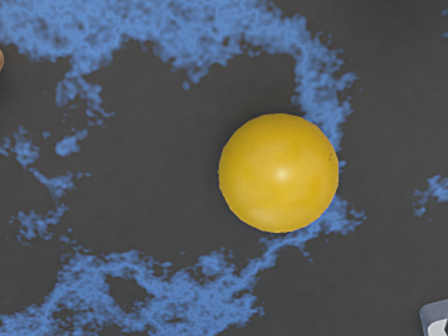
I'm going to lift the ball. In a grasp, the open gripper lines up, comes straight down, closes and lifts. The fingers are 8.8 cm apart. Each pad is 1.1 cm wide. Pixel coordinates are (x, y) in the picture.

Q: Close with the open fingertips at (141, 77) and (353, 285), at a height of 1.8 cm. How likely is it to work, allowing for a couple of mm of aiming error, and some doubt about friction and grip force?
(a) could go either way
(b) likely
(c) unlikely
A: a
